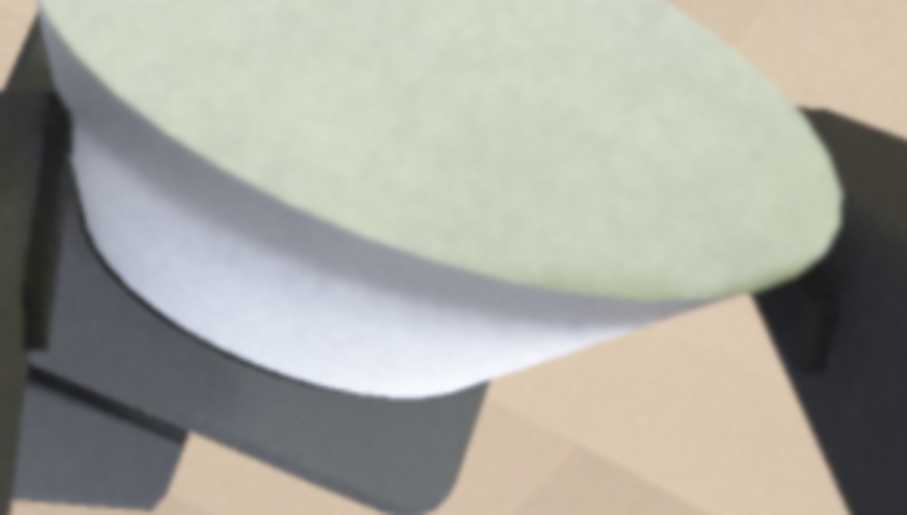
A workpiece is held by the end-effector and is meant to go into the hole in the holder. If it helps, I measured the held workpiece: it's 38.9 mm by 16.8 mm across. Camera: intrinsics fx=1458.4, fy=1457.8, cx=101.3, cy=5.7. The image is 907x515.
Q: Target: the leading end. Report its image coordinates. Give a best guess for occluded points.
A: (286, 274)
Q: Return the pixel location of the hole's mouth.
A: (269, 277)
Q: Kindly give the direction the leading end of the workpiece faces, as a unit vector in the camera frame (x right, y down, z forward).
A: [0.03, 0.31, 0.95]
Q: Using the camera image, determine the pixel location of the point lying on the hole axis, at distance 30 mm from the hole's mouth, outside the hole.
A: (361, 264)
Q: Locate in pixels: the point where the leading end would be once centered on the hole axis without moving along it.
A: (286, 274)
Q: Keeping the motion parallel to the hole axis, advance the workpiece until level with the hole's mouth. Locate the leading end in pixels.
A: (269, 277)
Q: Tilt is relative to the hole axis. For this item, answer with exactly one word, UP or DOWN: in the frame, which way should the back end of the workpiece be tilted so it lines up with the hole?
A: DOWN
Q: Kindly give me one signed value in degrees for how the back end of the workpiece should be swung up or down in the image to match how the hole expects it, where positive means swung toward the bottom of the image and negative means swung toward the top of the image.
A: +6°
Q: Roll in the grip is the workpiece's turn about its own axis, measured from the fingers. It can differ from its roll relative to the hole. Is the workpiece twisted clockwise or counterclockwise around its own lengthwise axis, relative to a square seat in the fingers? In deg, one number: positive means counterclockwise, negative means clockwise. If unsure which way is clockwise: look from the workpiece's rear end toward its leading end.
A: -21
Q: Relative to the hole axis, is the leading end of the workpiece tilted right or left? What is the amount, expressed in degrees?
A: right, 9°
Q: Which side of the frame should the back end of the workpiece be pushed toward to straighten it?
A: Right
